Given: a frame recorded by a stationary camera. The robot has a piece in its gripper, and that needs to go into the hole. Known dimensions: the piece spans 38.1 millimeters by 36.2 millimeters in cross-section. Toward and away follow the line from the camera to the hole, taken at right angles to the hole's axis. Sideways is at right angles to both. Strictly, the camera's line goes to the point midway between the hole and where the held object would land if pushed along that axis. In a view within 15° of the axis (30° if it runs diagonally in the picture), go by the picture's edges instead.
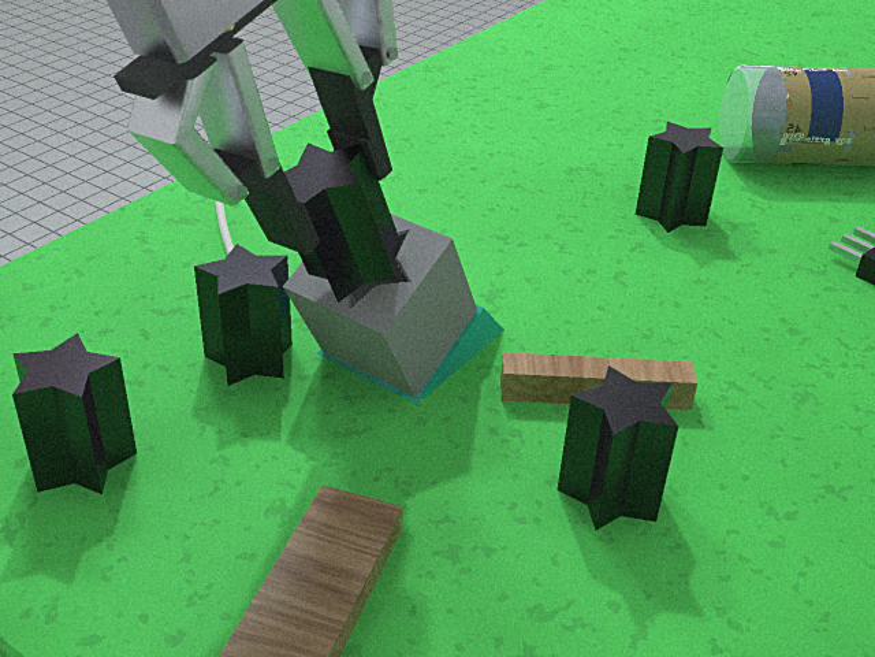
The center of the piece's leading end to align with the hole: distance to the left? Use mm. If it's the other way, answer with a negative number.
-3.8
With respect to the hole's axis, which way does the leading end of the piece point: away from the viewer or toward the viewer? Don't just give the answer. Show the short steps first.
If it were straight, the piece would be seen about 40° from end-on
It's seen about 51° from end-on
Its rear end leans 51 - 40 = 11° away from the viewer, so its leading end points toward the viewer
So: toward
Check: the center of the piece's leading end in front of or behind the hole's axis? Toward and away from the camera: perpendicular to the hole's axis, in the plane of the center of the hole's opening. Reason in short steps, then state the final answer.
Leading end at (357, 265), hole at (366, 262)
Gap along the axis ≈ 6.1 mm
Pushed straight in, it lands at (362, 274)
Its miss has a component of 8.7 px toward the viewer
Scale that way ≈ 1.99 px/mm
Offset = 8.7 / 1.99 = 4.4 mm
So: in front
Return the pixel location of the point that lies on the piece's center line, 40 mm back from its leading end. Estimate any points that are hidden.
(324, 185)
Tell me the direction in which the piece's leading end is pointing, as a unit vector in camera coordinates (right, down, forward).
[0.24, 0.68, 0.70]
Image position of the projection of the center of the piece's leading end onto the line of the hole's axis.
(362, 253)
